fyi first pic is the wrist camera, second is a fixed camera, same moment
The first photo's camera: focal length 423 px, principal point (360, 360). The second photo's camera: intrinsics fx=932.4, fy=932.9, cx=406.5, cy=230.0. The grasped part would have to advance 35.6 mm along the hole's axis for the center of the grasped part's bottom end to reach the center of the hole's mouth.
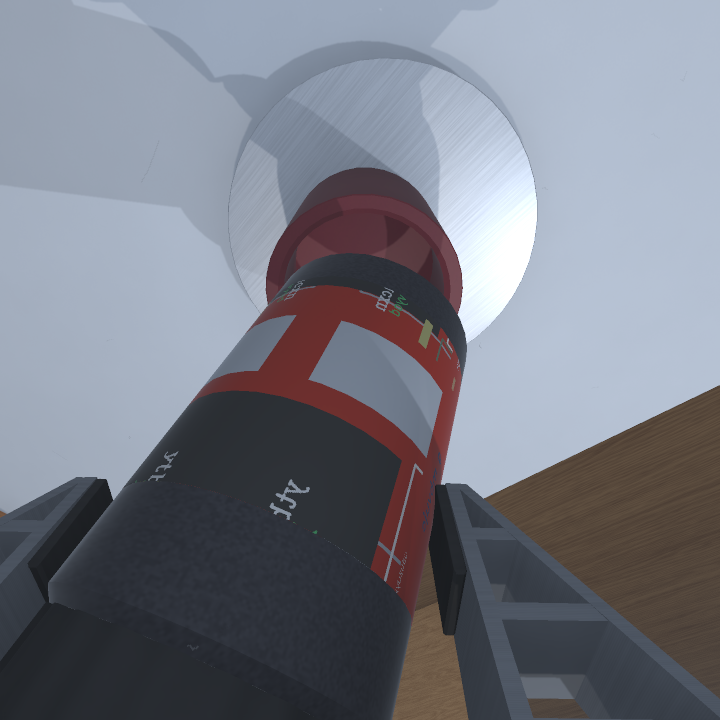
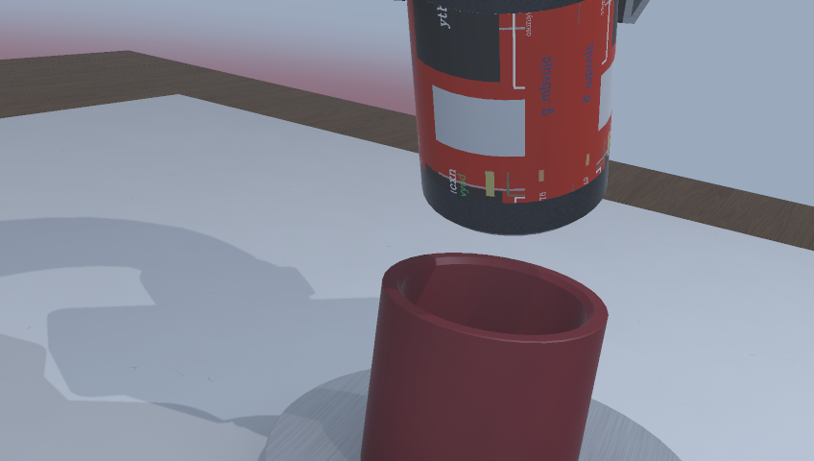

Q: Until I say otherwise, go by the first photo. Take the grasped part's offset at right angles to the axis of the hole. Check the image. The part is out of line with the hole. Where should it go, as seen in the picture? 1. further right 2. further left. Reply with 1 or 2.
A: 2
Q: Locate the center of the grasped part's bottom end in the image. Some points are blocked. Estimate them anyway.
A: (369, 337)
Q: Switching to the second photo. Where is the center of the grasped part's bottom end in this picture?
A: (513, 184)
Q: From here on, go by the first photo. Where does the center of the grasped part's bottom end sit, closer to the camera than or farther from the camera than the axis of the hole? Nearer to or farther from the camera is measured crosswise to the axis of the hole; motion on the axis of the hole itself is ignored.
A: closer
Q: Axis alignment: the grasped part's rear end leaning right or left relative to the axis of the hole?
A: left
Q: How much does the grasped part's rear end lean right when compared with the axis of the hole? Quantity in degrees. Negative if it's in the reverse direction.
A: -17
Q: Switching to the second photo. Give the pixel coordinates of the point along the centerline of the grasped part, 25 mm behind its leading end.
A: (512, 115)
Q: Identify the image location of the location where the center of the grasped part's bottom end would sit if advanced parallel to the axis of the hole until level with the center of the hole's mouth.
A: (496, 289)
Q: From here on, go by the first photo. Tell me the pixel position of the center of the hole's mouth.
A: (363, 297)
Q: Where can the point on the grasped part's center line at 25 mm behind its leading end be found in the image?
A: (341, 397)
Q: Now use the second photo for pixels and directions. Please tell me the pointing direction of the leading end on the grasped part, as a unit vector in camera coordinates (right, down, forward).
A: [0.08, 0.80, 0.59]
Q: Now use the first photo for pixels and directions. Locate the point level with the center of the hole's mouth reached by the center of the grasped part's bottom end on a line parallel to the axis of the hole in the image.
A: (368, 291)
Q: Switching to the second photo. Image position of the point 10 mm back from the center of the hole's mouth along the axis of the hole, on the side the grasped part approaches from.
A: (499, 263)
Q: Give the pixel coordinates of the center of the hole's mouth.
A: (494, 292)
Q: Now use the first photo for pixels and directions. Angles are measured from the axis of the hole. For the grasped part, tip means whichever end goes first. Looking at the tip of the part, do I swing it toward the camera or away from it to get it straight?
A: Away
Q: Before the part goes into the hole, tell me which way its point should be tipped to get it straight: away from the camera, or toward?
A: Away
